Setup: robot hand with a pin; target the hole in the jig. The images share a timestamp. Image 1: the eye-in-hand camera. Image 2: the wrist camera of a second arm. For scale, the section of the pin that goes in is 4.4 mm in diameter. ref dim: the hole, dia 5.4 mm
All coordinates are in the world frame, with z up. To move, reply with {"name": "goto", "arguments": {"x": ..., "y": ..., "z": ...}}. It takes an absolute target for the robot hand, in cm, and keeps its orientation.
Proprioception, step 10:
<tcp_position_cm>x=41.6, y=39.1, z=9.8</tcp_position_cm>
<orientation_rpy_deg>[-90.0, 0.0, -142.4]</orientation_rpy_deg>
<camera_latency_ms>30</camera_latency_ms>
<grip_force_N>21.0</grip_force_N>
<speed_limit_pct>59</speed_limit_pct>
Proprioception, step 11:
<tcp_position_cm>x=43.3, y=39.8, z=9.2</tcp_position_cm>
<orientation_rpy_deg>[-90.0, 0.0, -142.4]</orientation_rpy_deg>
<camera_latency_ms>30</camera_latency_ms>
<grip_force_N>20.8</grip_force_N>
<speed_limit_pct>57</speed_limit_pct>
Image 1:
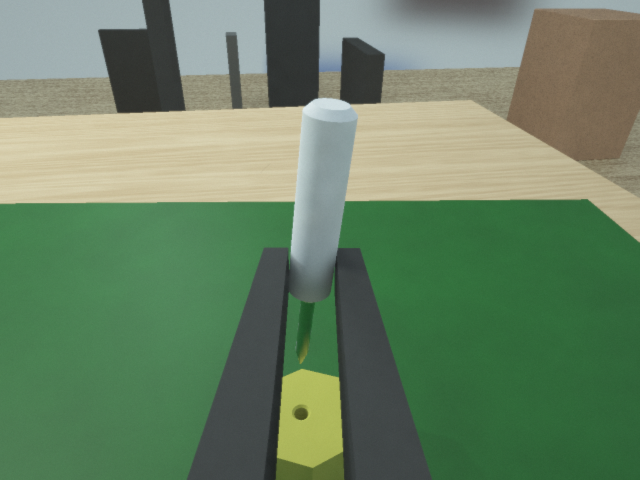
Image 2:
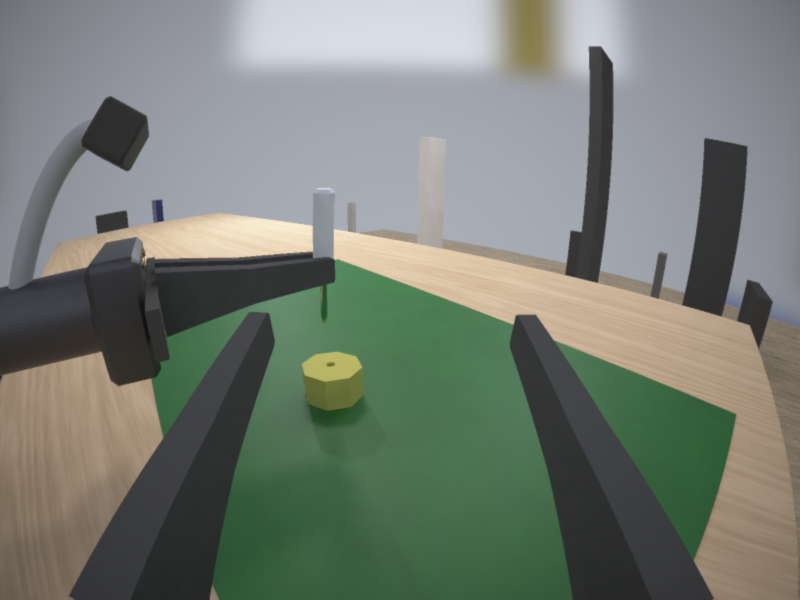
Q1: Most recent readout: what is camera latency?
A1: 30 ms
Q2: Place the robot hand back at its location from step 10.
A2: {"name": "goto", "arguments": {"x": 41.6, "y": 39.1, "z": 9.8}}
